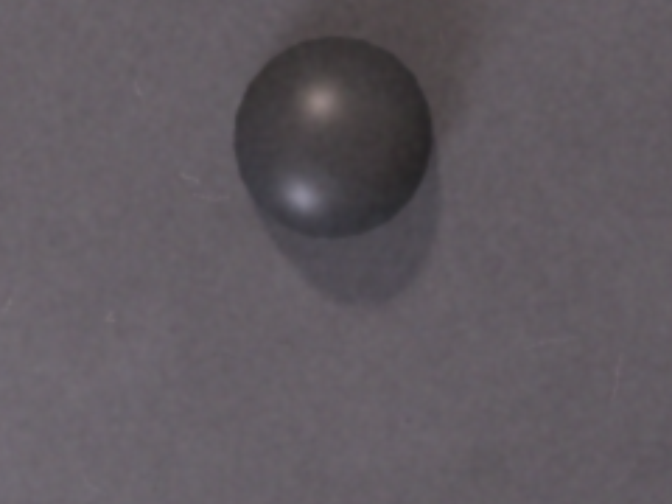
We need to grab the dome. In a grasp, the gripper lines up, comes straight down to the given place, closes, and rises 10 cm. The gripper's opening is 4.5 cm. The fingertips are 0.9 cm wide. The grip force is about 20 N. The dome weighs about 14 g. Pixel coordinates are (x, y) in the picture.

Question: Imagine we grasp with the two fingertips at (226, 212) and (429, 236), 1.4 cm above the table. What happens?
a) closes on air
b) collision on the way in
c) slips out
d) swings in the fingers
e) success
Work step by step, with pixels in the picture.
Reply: Way in: clear.
The fingers overlap it by 0.6 cm from their tips.
They meet a corner or a slope.
That's too steep for friction to hold.
Answer: c
